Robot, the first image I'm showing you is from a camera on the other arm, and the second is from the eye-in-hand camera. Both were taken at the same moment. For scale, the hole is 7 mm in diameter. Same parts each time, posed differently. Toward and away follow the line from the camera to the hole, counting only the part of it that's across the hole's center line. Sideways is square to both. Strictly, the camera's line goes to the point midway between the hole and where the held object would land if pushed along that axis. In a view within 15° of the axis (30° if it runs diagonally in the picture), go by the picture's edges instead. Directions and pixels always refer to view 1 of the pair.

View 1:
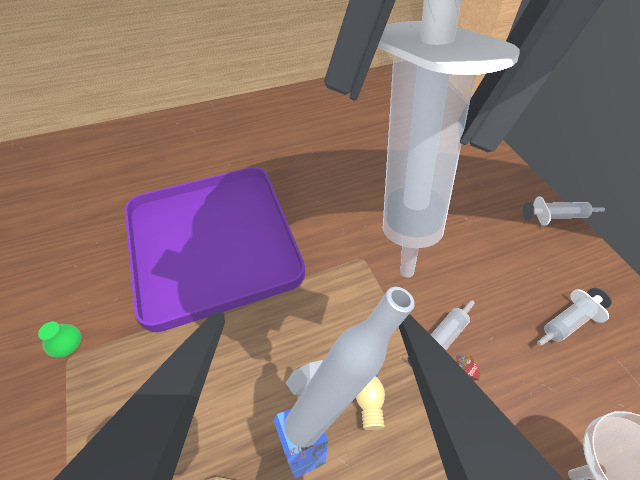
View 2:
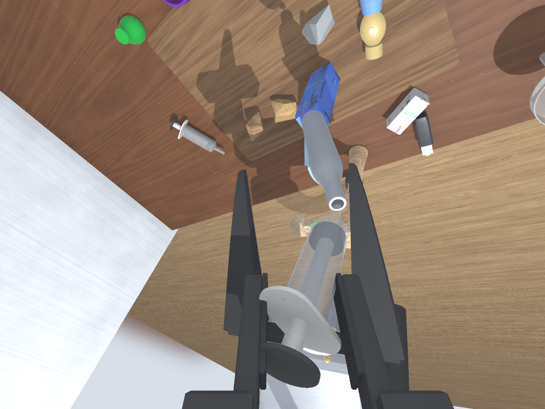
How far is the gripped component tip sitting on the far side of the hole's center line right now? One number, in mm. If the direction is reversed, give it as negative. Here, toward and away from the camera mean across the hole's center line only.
+2.8
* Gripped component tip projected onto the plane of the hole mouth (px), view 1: (396, 287)
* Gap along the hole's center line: 8.2 mm

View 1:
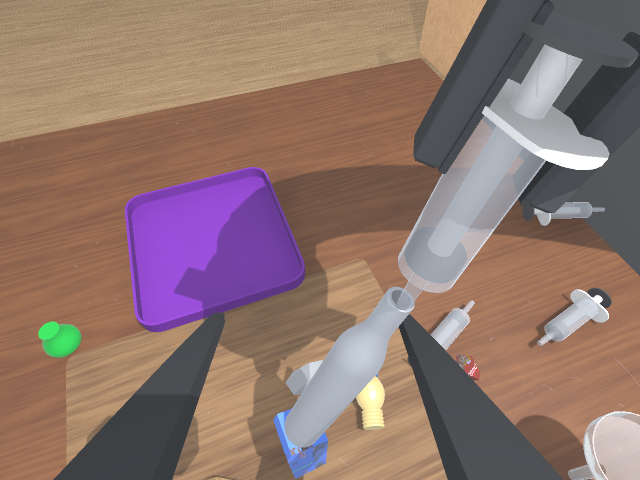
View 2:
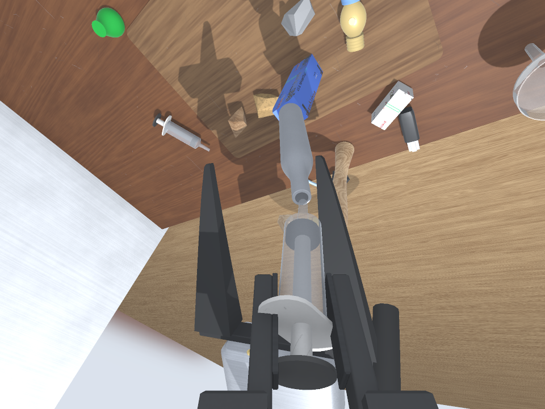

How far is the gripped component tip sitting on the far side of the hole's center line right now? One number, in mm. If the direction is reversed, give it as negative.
-2.0

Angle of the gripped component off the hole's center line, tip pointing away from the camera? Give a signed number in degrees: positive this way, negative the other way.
+4
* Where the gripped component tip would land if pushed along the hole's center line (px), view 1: (402, 305)
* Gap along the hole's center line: 0.3 mm

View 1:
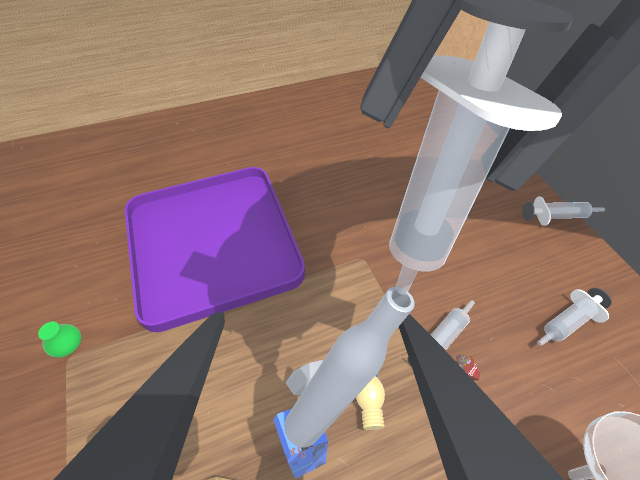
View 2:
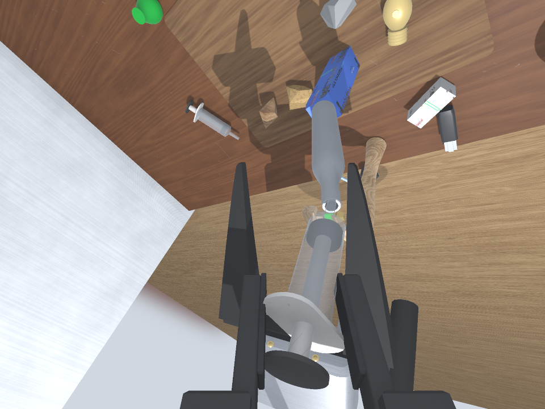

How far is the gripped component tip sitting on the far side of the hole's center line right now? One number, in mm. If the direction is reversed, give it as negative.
+3.1
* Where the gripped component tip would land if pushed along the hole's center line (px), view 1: (401, 290)
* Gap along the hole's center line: 0.6 mm

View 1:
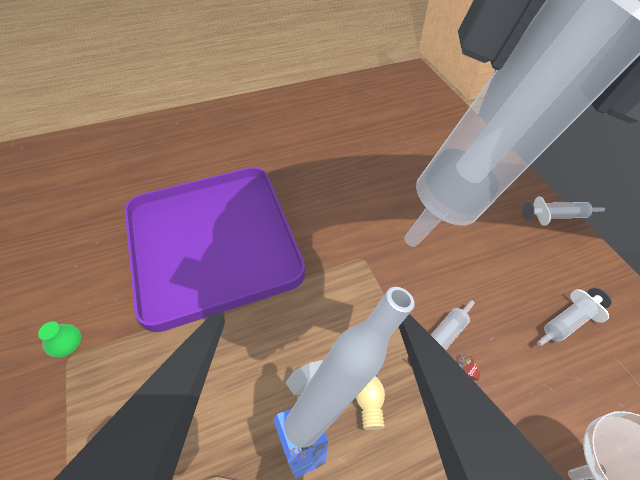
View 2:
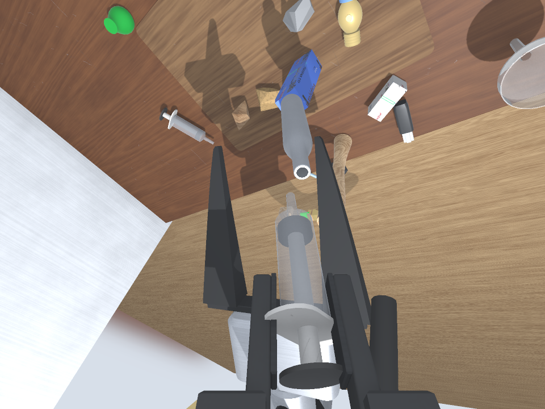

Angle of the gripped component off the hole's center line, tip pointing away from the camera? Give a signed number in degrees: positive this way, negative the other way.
+5
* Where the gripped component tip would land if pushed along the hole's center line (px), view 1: (378, 289)
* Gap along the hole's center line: 24.0 mm

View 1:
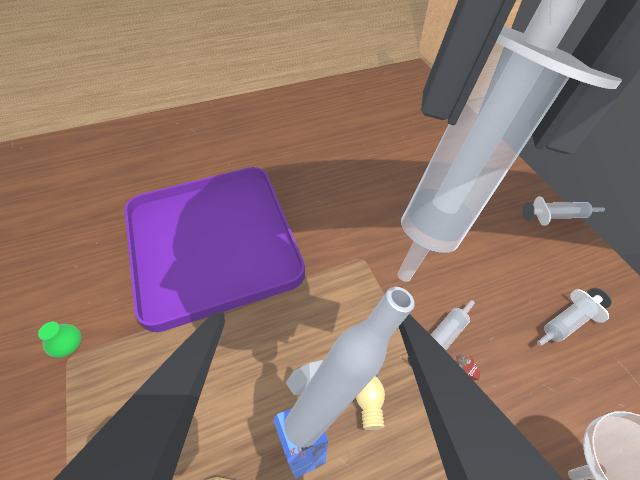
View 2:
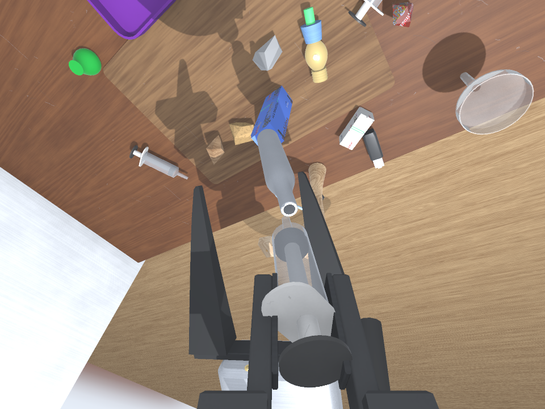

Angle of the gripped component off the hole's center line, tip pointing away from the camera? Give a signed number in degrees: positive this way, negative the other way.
-3
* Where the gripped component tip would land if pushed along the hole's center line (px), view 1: (391, 294)
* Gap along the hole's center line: 9.6 mm

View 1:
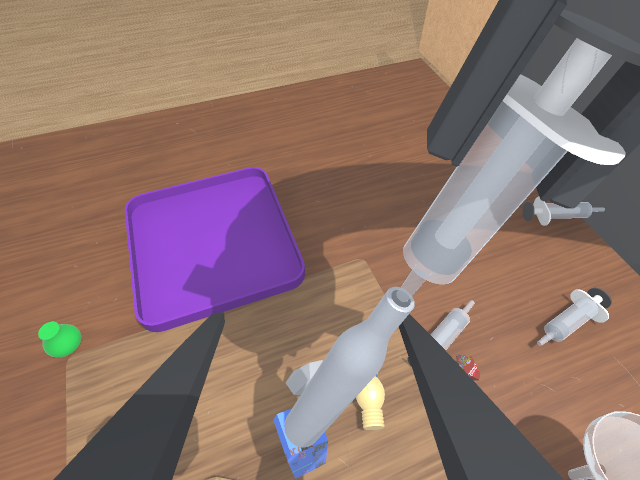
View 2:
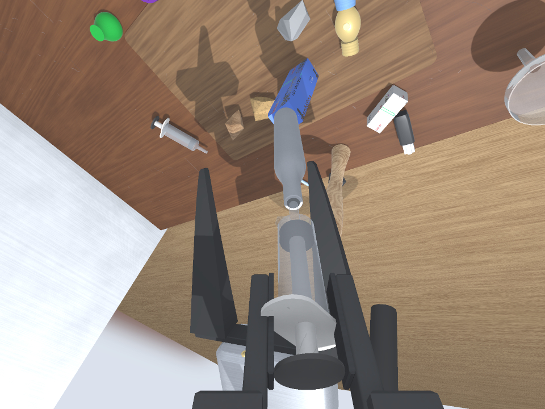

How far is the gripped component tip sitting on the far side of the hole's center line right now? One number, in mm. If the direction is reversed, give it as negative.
0.0

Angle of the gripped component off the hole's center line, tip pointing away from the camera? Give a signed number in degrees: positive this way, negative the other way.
0
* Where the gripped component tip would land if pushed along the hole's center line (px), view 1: (401, 298)
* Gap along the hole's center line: 1.0 mm
